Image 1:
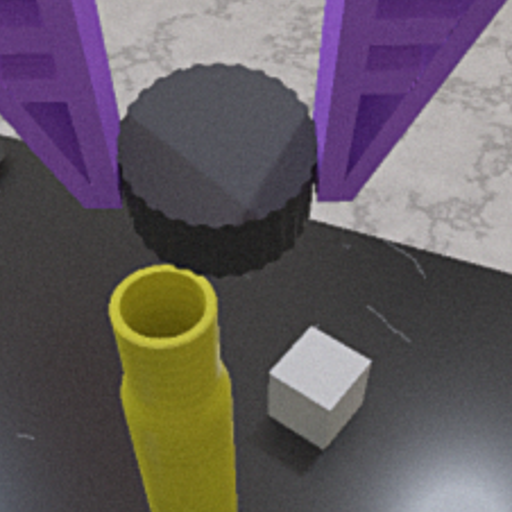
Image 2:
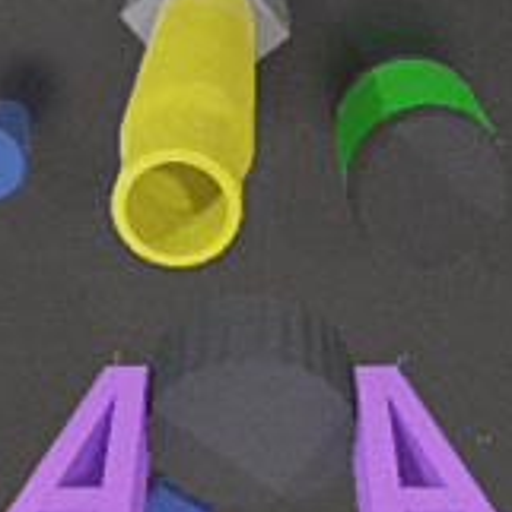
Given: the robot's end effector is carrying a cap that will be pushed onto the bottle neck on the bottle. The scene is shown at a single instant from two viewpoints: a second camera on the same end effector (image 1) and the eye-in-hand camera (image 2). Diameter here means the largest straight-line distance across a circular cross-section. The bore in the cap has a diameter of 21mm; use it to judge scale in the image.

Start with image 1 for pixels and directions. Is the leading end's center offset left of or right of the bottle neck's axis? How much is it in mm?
11 mm right

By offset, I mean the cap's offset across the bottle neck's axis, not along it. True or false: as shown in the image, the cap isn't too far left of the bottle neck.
True

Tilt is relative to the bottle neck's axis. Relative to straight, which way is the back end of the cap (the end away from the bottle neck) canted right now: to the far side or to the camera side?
Camera side

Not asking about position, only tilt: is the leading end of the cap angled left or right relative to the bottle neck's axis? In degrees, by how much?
1° right

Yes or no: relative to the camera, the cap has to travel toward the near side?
No
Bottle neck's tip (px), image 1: (163, 304)
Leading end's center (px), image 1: (220, 198)
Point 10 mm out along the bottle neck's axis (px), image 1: (157, 266)
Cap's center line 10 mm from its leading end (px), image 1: (217, 150)
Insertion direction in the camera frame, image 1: [0.00, 0.52, 0.86]
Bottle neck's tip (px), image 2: (176, 209)
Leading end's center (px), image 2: (251, 371)
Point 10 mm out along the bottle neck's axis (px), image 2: (171, 237)
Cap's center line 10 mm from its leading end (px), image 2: (251, 427)
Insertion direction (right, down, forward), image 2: [0.00, -0.44, 0.90]
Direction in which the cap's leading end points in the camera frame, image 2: [0.00, -0.60, 0.80]
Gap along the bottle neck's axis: 33 mm
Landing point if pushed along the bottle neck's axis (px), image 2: (251, 259)
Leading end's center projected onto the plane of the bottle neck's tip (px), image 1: (227, 339)
